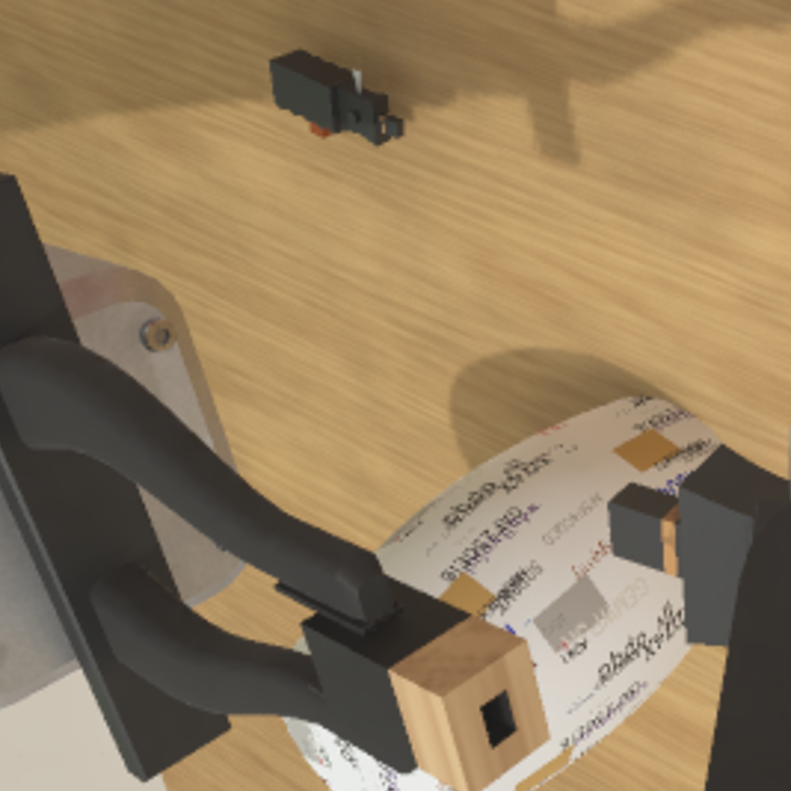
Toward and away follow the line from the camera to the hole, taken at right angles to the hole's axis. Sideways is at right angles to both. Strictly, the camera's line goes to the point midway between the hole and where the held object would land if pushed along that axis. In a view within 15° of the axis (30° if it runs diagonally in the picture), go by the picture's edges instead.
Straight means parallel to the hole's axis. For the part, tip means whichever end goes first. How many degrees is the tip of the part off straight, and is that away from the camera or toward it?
13°, toward the camera
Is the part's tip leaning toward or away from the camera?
It's leaning toward the camera.
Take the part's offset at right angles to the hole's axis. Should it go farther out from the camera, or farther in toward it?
Farther out from the camera, 24 mm.
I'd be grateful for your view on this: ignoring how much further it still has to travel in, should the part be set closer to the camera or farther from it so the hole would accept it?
farther
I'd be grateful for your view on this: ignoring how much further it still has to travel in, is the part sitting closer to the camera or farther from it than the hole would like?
closer
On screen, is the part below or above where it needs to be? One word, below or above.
above
